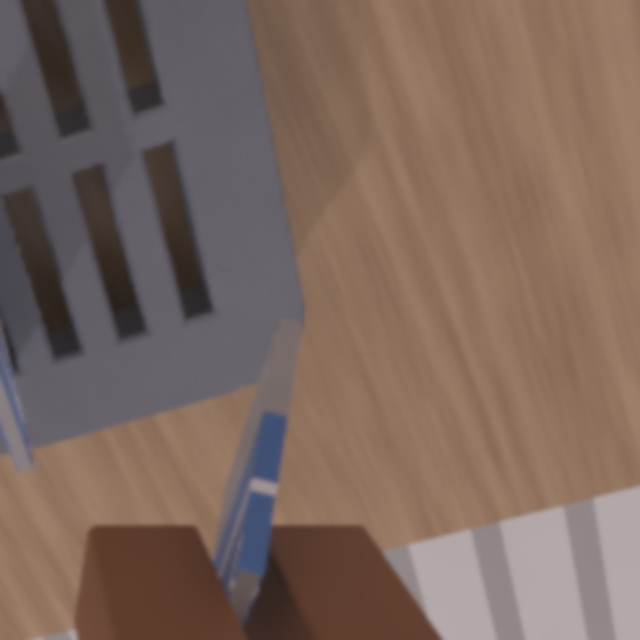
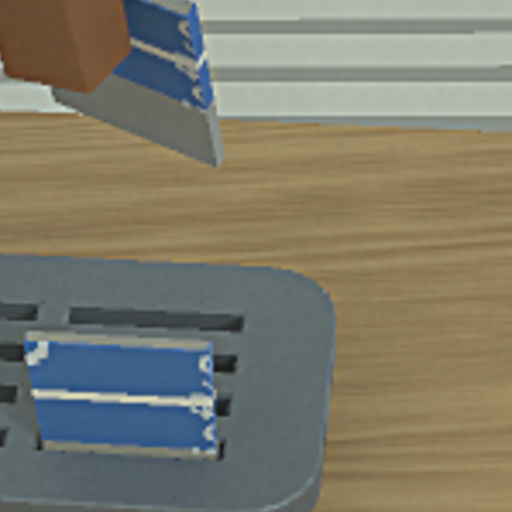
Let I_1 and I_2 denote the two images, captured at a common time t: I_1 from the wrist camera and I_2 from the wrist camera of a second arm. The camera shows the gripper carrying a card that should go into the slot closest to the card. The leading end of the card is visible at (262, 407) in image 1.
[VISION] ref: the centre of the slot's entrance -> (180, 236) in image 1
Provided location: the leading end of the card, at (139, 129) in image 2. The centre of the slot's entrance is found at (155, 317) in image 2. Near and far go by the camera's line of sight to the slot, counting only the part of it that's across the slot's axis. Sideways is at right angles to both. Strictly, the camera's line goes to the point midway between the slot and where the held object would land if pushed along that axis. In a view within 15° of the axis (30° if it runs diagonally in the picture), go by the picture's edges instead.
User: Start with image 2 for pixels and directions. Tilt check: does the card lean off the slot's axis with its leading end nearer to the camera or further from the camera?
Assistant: further

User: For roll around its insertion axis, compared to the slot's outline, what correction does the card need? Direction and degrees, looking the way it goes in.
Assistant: Counterclockwise 21.7°

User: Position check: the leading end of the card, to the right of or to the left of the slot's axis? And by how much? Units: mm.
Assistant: right, 0.5 mm

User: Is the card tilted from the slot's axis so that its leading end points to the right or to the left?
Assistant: right

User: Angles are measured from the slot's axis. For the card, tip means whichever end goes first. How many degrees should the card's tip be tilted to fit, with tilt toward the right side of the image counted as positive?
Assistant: -5.5°
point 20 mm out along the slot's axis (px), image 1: (224, 334)
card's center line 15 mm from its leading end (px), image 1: (243, 514)
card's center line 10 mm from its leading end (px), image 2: (127, 85)
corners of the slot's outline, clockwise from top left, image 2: (70, 304), (243, 313), (240, 330), (66, 320)
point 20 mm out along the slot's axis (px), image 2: (143, 207)
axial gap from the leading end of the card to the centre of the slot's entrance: 32.4 mm
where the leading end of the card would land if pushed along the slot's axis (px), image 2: (157, 314)
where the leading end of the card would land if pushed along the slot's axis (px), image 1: (185, 237)
